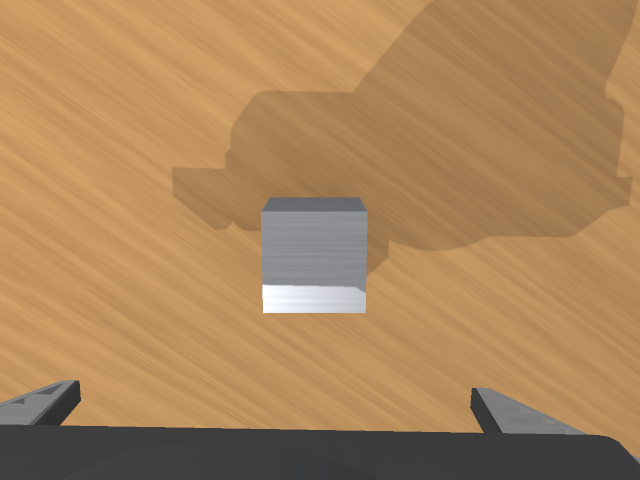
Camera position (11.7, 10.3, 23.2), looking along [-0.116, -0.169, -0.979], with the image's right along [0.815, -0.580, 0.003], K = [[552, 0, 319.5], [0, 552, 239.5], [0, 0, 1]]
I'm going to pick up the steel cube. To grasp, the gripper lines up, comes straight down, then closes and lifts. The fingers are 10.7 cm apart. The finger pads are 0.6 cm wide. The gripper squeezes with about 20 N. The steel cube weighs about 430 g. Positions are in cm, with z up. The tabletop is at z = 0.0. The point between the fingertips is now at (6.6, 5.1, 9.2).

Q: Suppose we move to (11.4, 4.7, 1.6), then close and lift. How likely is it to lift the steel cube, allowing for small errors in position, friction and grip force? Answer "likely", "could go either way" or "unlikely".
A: likely

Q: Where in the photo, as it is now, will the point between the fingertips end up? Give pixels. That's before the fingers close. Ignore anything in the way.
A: (393, 245)

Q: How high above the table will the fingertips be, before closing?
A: 1.6 cm
